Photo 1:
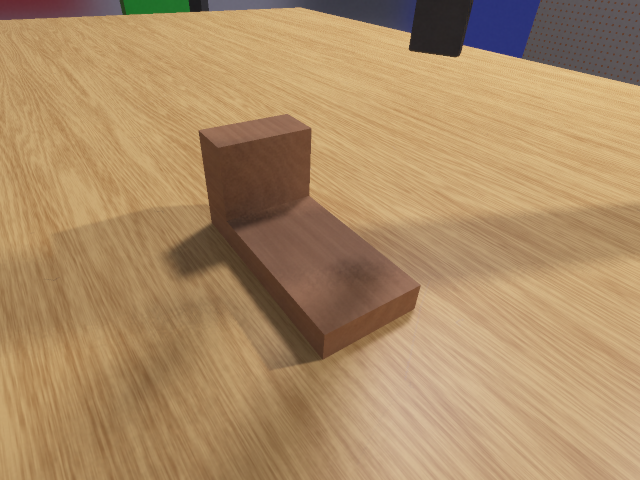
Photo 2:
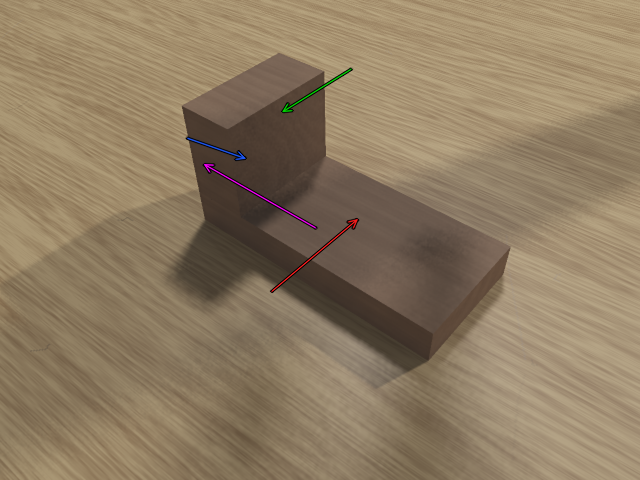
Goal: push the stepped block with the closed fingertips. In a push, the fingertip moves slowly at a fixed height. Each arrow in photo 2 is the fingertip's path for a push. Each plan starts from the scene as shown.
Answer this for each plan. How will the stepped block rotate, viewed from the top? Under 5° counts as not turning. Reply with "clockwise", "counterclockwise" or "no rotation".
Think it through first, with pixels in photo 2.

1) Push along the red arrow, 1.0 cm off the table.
Center of mass: [314, 195]
Path: [271, 291] to [356, 219]
Looking along the push, its line passes 1.8 cm right of the center of mass.
Pushing on the right turns it counterclockwise.
Answer: counterclockwise

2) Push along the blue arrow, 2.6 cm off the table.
Center of mass: [314, 195]
Path: [187, 138] to [244, 158]
The line of the push goes through the center of mass.
That leaves almost no lever to turn it.
Answer: no rotation
